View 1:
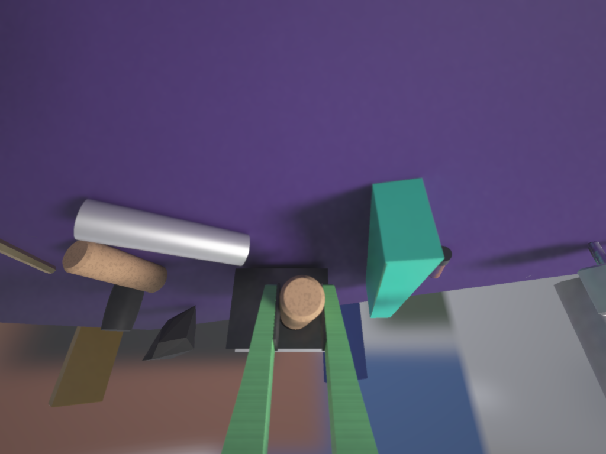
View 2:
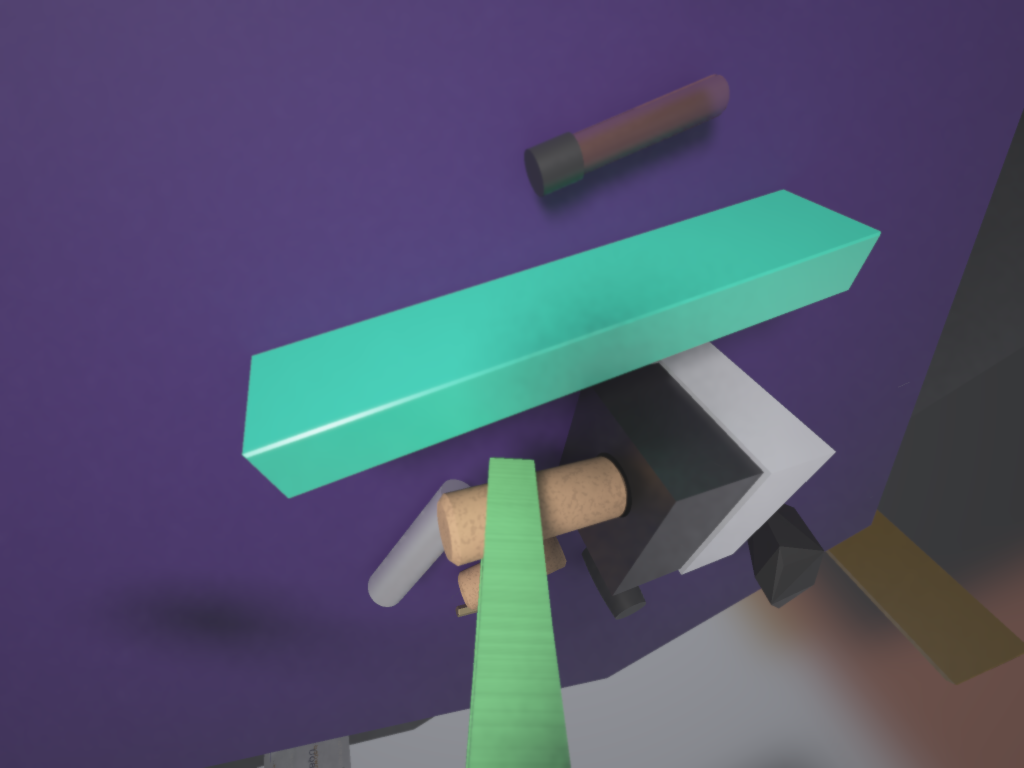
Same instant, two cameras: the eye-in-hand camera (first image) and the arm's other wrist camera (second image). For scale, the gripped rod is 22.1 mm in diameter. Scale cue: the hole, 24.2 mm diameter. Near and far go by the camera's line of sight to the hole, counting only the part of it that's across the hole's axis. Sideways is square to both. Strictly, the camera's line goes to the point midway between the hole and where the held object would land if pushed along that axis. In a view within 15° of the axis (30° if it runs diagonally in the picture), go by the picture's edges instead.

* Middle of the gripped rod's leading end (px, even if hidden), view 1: (295, 312)
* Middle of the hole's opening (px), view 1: (294, 312)
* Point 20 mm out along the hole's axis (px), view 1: (294, 307)
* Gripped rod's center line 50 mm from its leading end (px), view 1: (300, 301)
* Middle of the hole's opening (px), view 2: (611, 484)
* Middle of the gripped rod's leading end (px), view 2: (610, 485)
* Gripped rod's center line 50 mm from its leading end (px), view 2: (482, 520)
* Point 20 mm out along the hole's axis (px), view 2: (563, 498)
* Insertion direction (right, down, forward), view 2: [0.93, -0.18, 0.32]
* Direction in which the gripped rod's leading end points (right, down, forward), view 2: [0.92, -0.13, 0.37]
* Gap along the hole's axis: 0.8 mm
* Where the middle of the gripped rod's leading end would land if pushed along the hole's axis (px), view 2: (612, 484)
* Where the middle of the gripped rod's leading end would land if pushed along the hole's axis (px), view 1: (295, 312)
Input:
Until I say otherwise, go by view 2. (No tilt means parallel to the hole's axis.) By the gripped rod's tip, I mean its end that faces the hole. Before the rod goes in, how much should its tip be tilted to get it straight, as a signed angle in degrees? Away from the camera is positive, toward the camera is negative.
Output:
-4°
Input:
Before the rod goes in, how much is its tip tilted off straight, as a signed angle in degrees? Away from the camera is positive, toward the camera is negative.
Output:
+4°
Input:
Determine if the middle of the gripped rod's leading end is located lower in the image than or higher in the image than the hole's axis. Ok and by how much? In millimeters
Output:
Lower, 0.2 mm
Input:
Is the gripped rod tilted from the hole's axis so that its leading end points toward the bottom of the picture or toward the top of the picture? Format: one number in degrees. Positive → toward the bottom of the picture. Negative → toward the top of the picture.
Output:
1
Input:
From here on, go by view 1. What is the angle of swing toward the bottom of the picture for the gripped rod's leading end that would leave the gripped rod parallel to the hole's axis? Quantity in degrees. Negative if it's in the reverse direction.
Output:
1
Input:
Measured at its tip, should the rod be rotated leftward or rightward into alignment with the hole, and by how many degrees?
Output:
Rightward, 4°
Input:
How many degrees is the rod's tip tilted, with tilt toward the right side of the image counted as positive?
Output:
-4°
